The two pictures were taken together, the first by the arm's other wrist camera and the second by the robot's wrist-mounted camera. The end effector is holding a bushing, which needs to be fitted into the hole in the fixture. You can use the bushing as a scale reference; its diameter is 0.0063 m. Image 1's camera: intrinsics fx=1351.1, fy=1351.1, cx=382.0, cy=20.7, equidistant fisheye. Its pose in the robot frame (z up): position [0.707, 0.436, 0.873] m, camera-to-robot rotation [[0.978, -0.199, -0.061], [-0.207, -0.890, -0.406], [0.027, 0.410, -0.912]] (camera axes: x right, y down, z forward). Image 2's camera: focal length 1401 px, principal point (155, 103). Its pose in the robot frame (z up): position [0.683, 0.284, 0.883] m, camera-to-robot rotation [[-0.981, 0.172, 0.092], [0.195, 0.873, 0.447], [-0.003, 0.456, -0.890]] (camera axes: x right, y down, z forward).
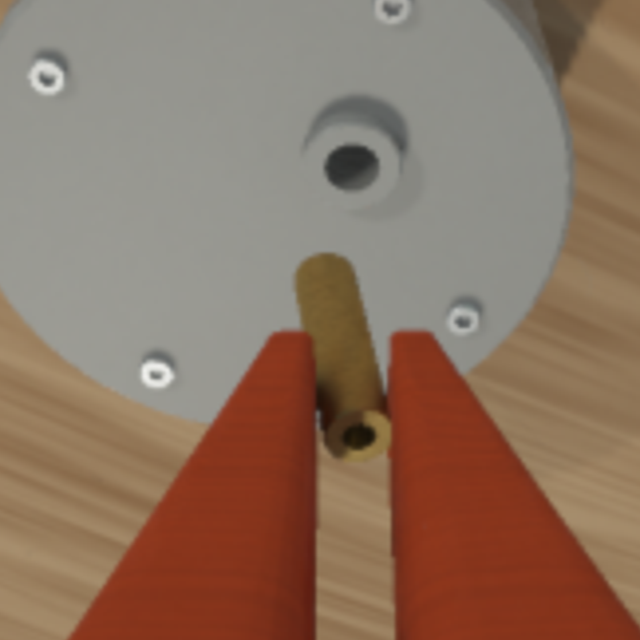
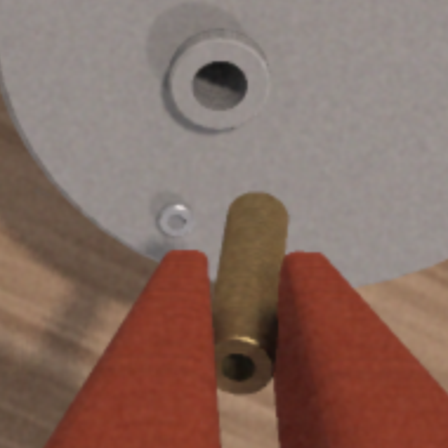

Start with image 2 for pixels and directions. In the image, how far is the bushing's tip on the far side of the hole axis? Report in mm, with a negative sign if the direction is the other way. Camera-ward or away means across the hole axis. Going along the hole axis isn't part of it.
+2.5
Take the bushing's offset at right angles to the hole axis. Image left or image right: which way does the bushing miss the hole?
Image right
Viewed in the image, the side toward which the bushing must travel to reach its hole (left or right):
Left
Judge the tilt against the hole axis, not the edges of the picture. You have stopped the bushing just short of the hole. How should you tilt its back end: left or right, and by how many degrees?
Right, 8°
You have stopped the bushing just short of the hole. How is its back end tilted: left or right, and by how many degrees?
Left, 8°
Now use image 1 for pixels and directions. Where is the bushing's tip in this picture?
(324, 278)
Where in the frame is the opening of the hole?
(352, 168)
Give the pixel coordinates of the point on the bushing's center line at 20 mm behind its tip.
(352, 405)
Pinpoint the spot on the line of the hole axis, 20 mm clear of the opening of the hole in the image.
(353, 264)
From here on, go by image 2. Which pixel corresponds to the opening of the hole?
(219, 86)
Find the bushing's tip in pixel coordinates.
(257, 218)
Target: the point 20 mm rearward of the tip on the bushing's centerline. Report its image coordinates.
(241, 337)
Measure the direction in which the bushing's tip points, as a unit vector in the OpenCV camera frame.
[0.13, -0.46, 0.88]
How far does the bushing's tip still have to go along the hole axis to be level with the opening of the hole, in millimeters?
25.6 mm
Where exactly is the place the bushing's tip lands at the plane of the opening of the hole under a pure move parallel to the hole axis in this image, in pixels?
(244, 103)
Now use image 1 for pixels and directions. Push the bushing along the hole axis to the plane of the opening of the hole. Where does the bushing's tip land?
(326, 152)
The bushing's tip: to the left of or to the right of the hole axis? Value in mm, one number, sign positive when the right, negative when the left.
-3.0
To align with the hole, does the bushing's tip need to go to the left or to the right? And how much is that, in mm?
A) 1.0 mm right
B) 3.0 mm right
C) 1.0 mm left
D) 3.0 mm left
B
